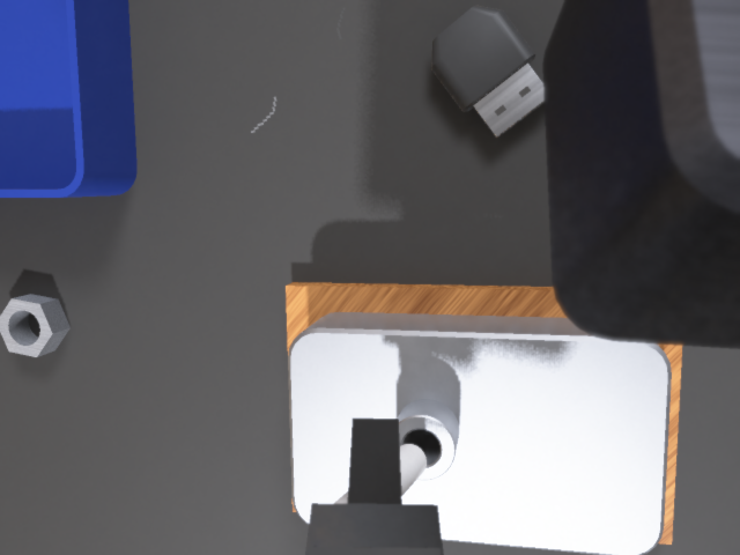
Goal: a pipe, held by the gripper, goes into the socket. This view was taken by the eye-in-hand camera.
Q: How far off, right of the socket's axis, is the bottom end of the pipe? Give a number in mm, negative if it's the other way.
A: -1.8

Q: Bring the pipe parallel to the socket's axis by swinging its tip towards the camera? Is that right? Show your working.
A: Tip at [409, 461]
10 mm back along its center line: [399, 471]
If it were straight, that would be at [404, 477]
The difference has a component of 3.9 px towards the camera
At about 3.82 px/mm, that's 3.9 / 3.82 = 1.0 mm
Its rear end leans asin(1.0 / 10) = 6° that way, so its tip points away from the camera
Final answer: yes

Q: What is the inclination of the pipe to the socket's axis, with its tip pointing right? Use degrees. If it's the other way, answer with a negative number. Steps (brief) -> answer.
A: Tip at [409, 461]
10 mm back along its center line: [399, 471]
If it were straight, that would be at [404, 477]
The difference has a component of 6.4 px left
At about 4.14 px/mm, that's 6.4 / 4.14 = 1.5 mm
Its rear end leans asin(1.5 / 10) = 9° that way, so its tip points right
Final answer: 9

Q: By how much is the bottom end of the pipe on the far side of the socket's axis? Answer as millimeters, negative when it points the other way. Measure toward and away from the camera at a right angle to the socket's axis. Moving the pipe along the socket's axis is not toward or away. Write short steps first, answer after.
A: Tip at [409, 461], socket at [421, 448]
Gap along the axis ≈ 1.9 mm
Pushed straight in, it lands at [410, 458]
Its miss has a component of 12.7 px away from the camera
Scale that way ≈ 3.61 px/mm
Offset = 12.7 / 3.61 = 3.5 mm
Final answer: 3.5

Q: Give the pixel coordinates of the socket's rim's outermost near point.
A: [427, 431]

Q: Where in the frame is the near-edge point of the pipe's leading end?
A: [415, 445]

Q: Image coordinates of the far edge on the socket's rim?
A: [415, 465]

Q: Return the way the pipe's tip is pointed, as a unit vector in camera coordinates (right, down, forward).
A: [0.31, 0.01, 0.95]

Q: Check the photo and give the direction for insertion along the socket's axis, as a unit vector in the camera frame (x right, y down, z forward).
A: [0.20, -0.14, 0.97]

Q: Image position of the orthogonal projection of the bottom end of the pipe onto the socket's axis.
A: [420, 451]
